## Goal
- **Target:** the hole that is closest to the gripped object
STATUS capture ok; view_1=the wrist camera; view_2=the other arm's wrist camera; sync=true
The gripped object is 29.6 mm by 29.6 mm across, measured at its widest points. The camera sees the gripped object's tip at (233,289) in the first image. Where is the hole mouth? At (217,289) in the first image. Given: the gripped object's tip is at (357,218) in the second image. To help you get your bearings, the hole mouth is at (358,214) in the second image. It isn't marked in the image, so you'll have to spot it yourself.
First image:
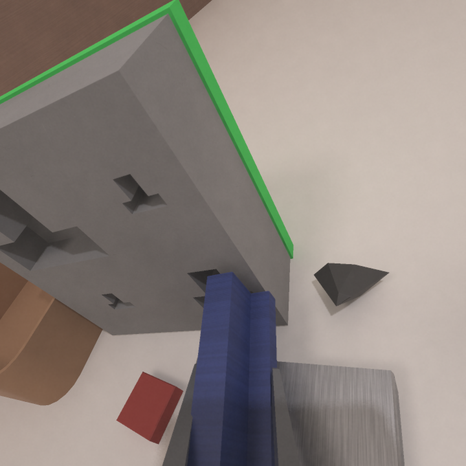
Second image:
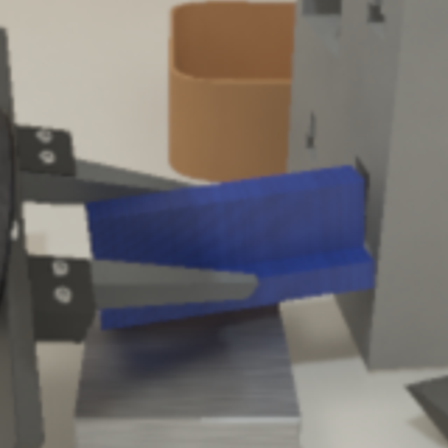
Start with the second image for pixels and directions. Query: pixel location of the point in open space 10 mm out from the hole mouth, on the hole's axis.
(326,215)

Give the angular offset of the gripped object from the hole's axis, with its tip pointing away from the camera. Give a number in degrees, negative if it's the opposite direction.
0.8

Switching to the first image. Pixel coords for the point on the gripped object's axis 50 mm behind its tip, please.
(226,413)

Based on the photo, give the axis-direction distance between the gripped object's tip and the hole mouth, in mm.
3.8 mm

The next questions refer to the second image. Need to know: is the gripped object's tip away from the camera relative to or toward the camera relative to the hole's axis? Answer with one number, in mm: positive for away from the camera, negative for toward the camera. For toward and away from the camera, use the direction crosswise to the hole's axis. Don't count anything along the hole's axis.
-12.3

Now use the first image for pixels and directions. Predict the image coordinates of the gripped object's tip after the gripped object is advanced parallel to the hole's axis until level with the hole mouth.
(235,282)

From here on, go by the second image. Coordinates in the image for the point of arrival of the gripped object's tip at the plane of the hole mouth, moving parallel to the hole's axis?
(370,218)

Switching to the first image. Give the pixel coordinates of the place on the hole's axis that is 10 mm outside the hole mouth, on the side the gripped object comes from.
(213,308)

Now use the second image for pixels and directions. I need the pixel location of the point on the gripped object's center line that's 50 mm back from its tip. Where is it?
(188,243)
